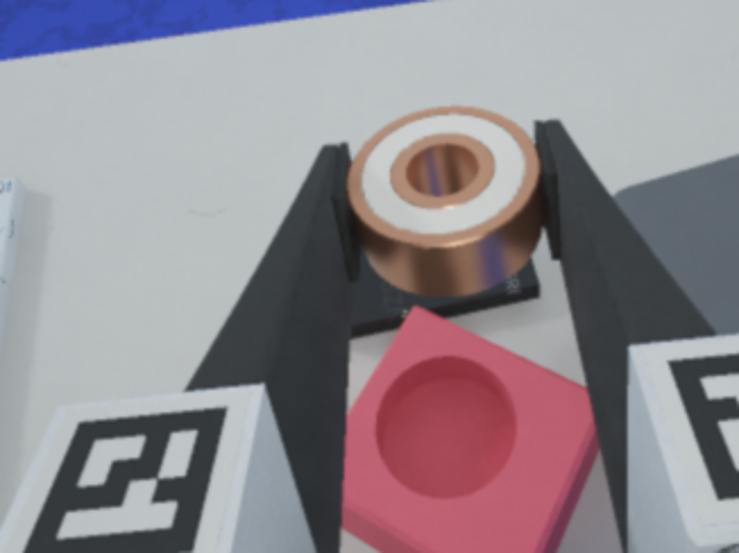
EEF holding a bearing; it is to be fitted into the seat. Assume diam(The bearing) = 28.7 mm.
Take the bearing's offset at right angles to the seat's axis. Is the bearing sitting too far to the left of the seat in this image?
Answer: No

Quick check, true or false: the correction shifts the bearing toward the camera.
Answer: True

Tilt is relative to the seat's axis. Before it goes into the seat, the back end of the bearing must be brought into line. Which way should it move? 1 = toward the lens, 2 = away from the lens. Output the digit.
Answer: 1

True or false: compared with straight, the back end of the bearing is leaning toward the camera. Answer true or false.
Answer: false
